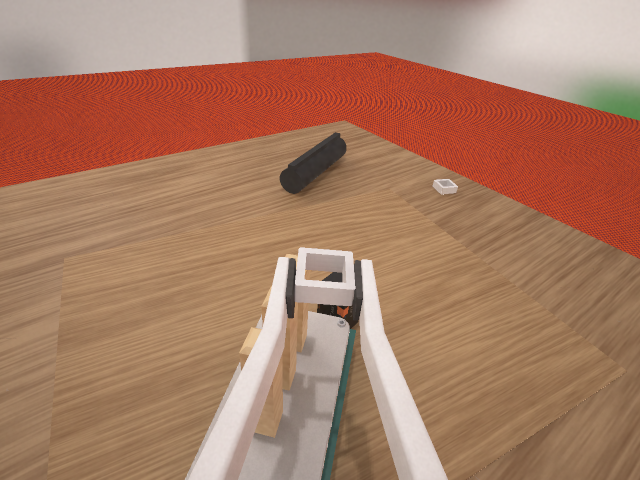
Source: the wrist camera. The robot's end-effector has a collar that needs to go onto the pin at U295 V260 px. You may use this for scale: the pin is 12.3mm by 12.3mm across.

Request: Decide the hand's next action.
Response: Twist the collar 11.2° clockwise, as seen from its tail end. Move the collar 12.4 mm left and 29.0 mm away from the camera. Then guide it straight on.
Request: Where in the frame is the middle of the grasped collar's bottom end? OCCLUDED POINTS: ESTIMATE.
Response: (323, 284)
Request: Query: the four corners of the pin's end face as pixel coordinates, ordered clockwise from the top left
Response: (289, 254), (306, 257), (301, 268), (284, 264)
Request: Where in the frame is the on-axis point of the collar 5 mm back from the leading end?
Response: (324, 274)
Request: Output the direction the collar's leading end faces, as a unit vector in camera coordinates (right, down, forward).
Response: [-0.09, 0.80, 0.60]
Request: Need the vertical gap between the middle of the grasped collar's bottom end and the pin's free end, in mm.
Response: 13.2 mm
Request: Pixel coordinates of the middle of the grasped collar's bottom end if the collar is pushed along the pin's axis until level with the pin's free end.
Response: (321, 307)
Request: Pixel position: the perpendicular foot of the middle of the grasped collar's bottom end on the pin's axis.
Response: (295, 238)
